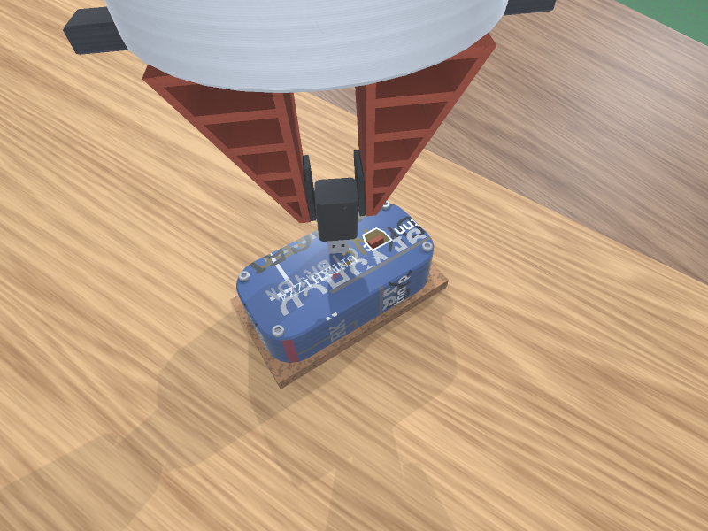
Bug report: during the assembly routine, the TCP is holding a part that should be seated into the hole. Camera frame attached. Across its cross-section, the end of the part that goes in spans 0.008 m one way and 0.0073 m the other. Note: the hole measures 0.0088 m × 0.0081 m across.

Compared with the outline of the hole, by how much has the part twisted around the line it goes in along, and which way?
Clockwise, 28°.
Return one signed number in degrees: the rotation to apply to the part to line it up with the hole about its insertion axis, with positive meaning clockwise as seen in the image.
-28
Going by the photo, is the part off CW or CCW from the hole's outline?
It's off 28° CW.
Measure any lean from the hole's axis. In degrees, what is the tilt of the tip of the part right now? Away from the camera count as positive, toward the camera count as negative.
+8°
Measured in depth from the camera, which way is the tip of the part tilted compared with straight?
Away from the camera
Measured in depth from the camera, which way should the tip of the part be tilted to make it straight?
Toward the camera
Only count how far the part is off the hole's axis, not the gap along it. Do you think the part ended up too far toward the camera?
Yes
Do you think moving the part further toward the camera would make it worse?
Yes
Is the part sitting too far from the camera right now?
No
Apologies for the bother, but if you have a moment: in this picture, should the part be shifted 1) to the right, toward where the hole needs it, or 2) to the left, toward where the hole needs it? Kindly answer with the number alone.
1
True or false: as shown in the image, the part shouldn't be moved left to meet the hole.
True
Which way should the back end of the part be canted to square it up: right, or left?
It should be canted left.
